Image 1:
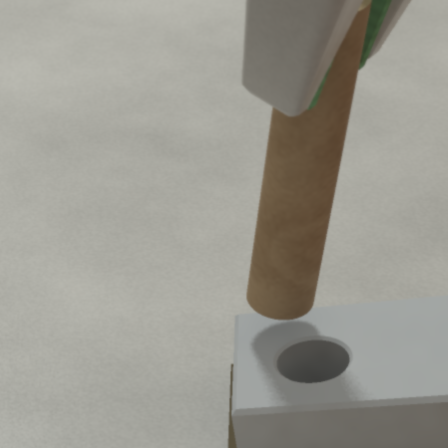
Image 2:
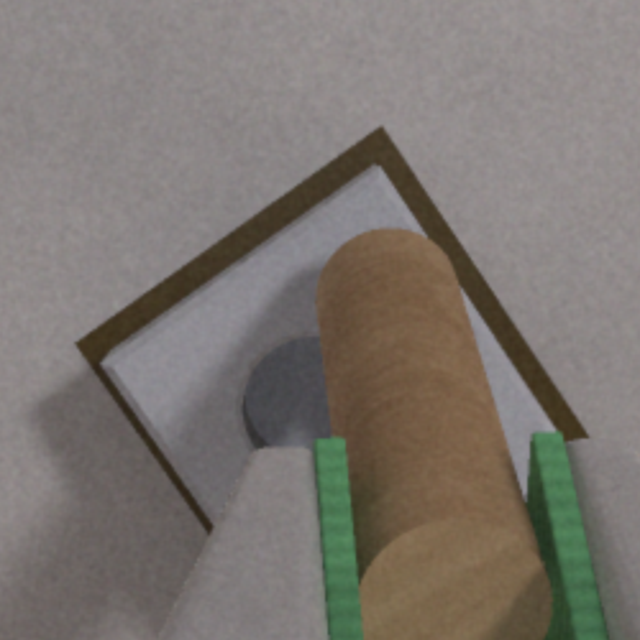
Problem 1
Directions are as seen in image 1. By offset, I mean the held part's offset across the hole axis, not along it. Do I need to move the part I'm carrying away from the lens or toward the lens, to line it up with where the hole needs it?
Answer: I need to move it toward the lens.

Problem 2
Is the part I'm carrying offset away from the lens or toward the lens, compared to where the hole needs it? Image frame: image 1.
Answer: It's offset away from the lens.

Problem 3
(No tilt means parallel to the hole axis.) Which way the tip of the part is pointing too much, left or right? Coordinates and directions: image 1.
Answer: It points too much to the left.

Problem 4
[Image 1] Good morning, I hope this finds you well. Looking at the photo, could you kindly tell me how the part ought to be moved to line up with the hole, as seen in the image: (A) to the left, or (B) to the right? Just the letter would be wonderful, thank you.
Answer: B

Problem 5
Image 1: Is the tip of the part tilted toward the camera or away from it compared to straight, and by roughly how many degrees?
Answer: Away from the camera, 7°

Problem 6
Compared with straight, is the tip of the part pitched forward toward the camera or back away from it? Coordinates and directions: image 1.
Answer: The tip is pitched back away from the camera.
